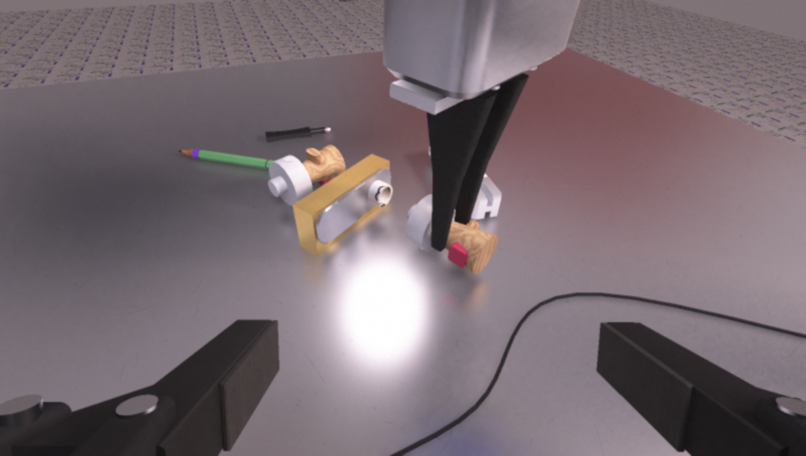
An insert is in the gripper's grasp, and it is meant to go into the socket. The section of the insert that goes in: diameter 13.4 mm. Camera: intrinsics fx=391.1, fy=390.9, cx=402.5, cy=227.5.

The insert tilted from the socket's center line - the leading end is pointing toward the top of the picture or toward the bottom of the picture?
Up

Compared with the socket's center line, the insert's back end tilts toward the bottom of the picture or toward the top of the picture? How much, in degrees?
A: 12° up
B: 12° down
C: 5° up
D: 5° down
D

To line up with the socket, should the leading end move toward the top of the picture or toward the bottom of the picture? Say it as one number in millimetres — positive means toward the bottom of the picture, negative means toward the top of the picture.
-3

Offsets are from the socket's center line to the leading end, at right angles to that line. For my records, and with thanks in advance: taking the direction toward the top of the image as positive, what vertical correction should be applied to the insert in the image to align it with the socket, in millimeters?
+3 mm

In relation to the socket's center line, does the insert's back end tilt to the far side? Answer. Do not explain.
No

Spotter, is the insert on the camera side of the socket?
Yes

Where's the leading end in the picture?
(413, 212)

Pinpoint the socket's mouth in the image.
(385, 195)

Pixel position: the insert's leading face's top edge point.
(417, 204)

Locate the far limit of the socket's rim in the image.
(389, 197)

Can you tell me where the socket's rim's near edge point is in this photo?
(381, 194)

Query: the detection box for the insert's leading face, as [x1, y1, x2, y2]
[407, 204, 418, 220]

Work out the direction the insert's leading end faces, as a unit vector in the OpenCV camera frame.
[-0.75, -0.46, 0.47]

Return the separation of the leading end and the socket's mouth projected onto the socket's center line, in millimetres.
28

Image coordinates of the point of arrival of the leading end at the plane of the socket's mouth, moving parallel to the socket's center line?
(380, 198)

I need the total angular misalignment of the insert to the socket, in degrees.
6
